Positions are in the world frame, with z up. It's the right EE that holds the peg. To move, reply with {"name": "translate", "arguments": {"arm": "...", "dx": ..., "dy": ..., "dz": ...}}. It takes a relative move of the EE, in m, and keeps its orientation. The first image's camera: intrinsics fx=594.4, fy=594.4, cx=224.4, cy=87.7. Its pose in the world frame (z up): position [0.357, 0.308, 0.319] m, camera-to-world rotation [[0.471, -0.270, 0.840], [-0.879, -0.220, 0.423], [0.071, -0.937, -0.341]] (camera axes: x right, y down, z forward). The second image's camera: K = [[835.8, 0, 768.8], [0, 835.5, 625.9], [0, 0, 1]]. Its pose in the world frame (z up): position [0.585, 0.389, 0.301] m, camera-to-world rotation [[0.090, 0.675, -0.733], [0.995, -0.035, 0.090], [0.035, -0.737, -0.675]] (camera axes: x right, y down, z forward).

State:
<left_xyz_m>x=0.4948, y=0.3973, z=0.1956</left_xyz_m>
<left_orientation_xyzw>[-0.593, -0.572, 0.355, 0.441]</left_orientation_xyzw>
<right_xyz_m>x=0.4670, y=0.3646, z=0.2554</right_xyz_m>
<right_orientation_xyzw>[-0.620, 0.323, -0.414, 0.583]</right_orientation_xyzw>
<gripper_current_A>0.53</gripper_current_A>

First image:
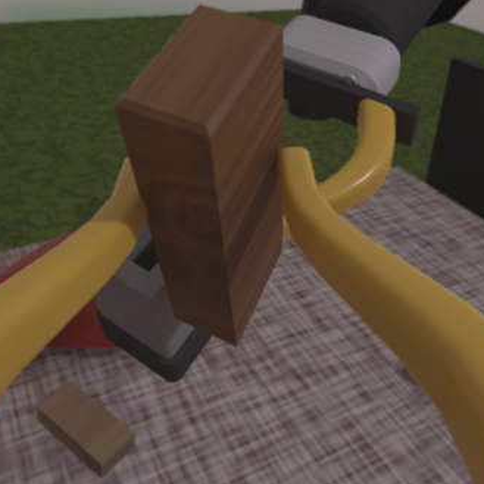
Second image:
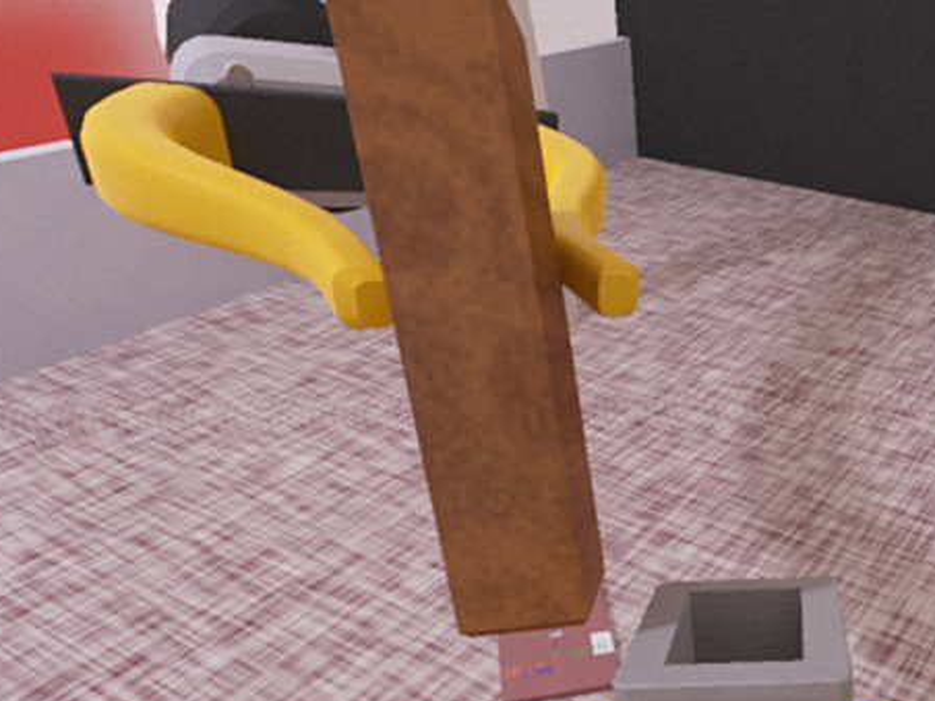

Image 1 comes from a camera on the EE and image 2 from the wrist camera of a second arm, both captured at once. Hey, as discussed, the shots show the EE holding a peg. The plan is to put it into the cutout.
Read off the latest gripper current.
0.53 A
